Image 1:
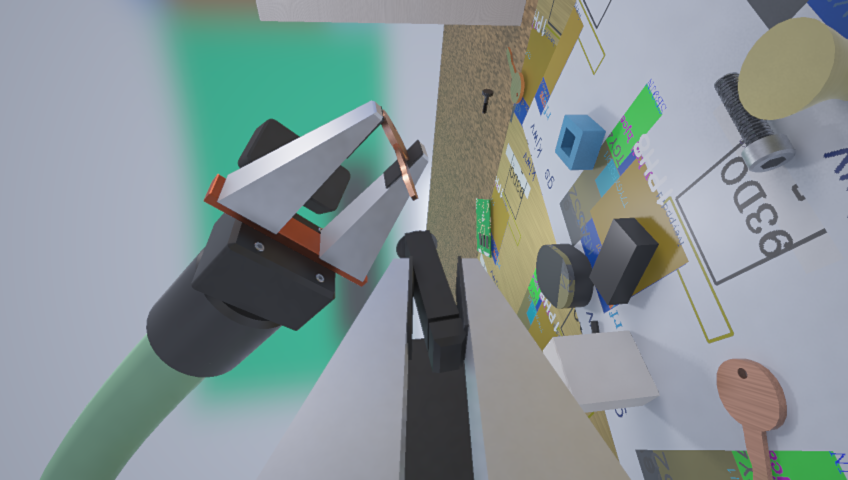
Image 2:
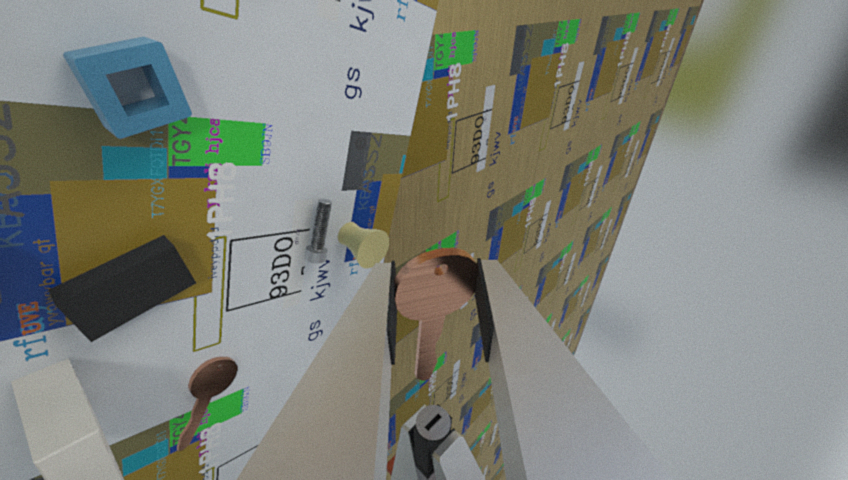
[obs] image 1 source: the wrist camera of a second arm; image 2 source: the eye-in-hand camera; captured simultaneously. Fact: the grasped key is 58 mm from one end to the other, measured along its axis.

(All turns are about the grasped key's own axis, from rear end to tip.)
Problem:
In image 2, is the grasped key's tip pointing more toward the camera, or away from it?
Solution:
Away
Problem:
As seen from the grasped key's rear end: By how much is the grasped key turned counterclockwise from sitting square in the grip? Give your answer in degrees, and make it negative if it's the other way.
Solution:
18
